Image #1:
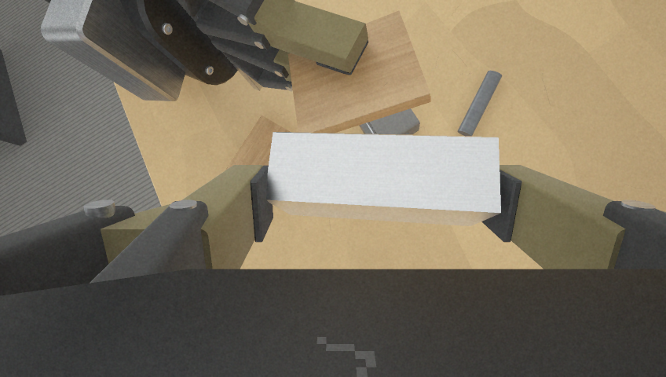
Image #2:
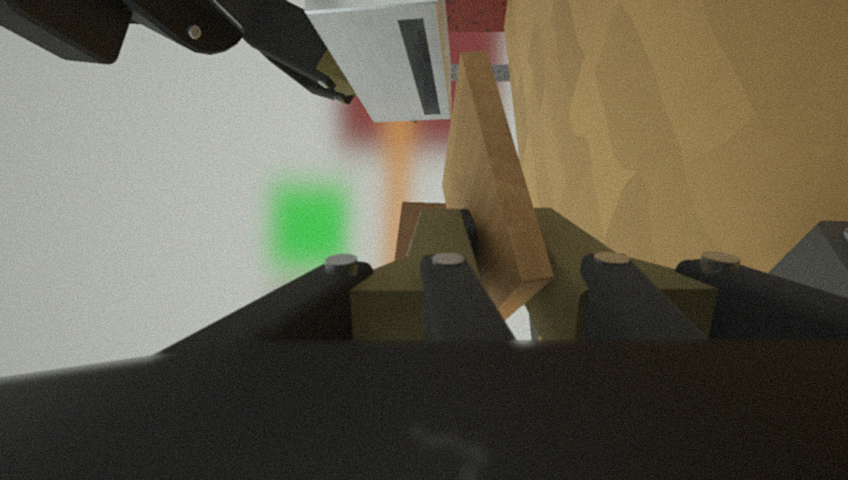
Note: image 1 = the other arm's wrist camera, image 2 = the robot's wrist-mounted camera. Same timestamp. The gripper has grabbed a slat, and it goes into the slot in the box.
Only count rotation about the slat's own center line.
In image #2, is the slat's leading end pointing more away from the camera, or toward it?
Away
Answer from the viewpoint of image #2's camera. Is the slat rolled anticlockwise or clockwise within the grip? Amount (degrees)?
Clockwise, 3°
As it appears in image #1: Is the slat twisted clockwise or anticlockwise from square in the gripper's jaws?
Anticlockwise
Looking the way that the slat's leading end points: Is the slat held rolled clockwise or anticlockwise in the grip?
Clockwise
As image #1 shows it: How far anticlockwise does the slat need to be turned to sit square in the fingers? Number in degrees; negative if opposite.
-3
